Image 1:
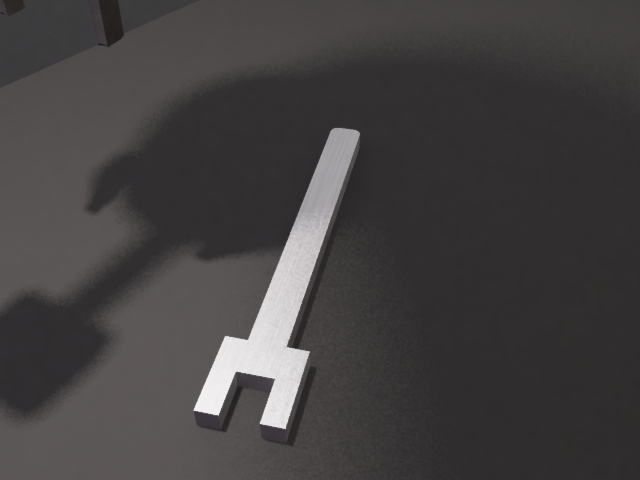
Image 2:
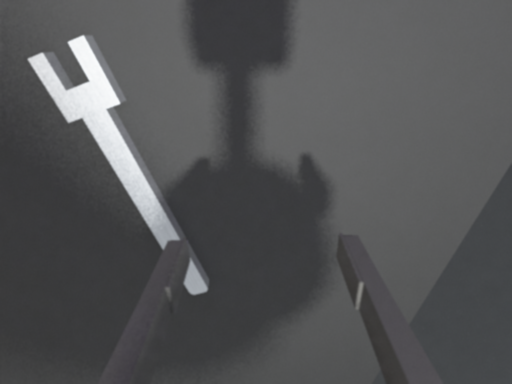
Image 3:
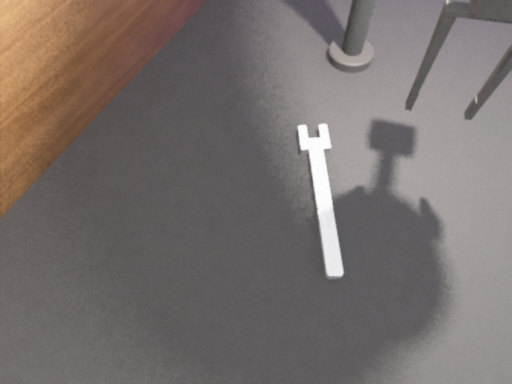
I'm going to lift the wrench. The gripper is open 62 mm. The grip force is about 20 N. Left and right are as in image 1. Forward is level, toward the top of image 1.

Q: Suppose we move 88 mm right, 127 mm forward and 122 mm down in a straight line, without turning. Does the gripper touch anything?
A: No
